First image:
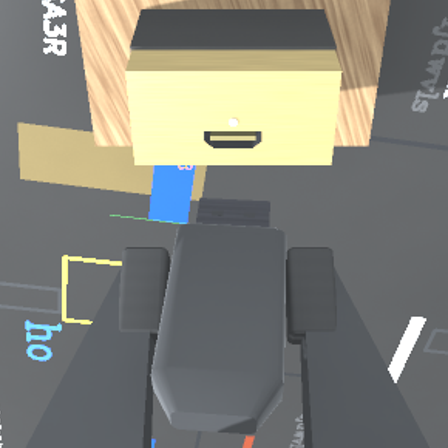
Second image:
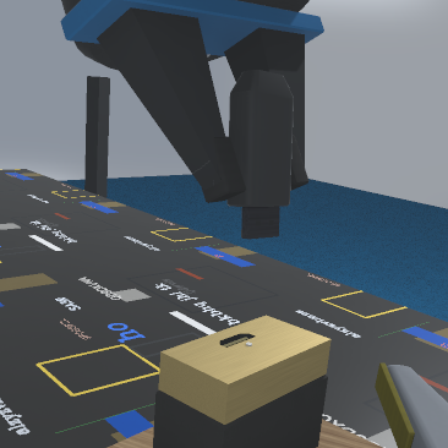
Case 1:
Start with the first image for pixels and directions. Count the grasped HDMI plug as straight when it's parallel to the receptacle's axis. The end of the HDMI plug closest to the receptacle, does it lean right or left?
It leans right.
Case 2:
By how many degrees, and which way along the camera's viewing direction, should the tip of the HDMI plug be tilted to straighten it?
8.1° away from the camera
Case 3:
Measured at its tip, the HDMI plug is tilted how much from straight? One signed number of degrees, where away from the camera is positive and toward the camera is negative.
-8.1°
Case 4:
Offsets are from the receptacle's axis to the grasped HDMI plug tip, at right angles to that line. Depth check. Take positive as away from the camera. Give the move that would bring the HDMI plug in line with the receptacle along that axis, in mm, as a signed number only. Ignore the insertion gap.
+4.6
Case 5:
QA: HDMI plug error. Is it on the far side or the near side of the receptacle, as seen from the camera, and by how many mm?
Near side, 4.6 mm
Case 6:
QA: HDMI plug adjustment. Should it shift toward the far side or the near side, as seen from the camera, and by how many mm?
Far side, 4.6 mm
